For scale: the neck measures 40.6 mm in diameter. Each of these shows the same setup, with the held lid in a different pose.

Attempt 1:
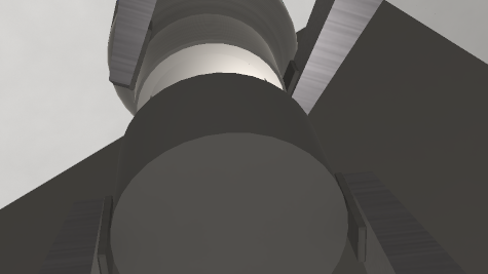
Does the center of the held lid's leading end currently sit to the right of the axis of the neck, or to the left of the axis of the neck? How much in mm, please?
0.0 mm
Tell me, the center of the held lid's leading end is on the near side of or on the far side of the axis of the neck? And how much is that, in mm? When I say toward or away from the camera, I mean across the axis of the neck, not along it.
0.0 mm
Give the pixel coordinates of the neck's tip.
(211, 112)
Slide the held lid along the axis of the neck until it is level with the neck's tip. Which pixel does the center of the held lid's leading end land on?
(211, 112)
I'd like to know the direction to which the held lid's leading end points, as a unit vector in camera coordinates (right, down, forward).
[-0.08, -0.39, 0.92]

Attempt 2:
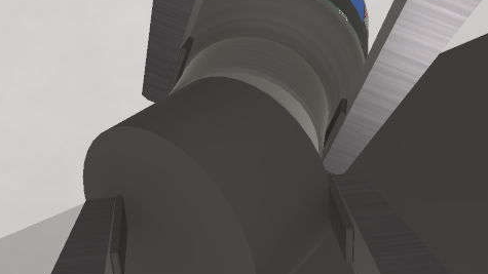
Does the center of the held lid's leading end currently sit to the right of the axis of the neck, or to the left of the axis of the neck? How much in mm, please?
3.1 mm right
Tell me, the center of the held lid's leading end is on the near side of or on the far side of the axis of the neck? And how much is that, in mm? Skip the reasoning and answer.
2.4 mm to the near side
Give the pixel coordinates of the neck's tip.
(237, 145)
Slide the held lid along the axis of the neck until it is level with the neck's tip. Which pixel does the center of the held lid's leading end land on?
(252, 141)
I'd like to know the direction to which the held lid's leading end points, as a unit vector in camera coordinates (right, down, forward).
[0.63, -0.34, 0.70]

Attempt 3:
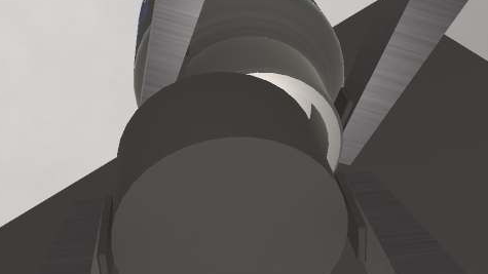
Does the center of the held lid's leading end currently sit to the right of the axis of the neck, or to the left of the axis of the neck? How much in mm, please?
9.4 mm left
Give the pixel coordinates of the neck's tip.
(257, 149)
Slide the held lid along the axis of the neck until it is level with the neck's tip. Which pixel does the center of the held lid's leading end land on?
(217, 155)
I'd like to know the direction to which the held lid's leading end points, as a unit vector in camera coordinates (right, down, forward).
[-0.09, -0.43, 0.90]

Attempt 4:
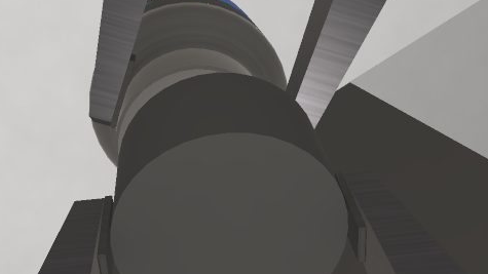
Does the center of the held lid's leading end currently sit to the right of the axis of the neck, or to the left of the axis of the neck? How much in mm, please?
4.0 mm right
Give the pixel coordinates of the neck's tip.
(198, 146)
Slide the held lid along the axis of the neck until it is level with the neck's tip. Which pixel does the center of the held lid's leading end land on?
(214, 143)
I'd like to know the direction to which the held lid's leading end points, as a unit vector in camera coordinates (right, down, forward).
[-0.08, -0.39, 0.92]

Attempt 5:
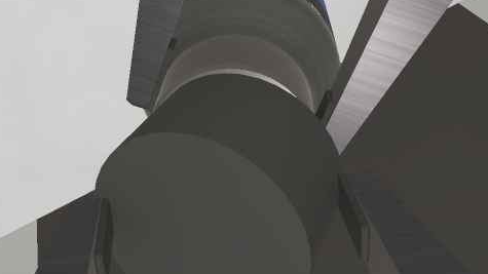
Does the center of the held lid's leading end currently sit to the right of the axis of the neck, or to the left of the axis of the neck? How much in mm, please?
3.1 mm right
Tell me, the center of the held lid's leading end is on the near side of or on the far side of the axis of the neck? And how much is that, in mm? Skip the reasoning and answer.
0.5 mm to the near side
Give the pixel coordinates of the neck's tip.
(231, 143)
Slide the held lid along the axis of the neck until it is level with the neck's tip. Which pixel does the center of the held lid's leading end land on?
(244, 142)
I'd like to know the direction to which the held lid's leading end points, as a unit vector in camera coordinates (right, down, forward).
[0.39, -0.39, 0.83]

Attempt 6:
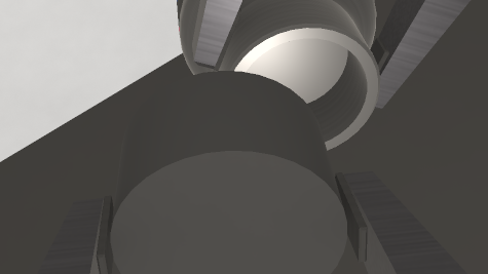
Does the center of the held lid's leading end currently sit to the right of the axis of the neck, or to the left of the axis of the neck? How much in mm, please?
21.8 mm left
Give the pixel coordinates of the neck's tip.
(302, 96)
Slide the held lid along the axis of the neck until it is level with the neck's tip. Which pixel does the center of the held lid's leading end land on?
(215, 104)
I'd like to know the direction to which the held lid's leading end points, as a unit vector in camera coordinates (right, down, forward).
[-0.04, -0.52, 0.85]

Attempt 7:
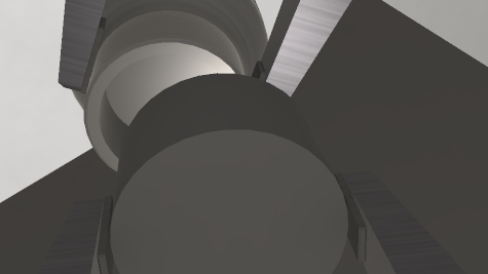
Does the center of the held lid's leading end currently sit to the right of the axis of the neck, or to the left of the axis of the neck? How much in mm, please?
10.8 mm right
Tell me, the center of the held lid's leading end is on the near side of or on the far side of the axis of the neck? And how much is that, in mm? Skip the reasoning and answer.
6.5 mm to the far side
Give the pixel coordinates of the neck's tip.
(168, 117)
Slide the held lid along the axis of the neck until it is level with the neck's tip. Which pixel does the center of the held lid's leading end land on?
(215, 137)
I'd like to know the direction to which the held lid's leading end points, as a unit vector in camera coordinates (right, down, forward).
[-0.07, -0.37, 0.93]
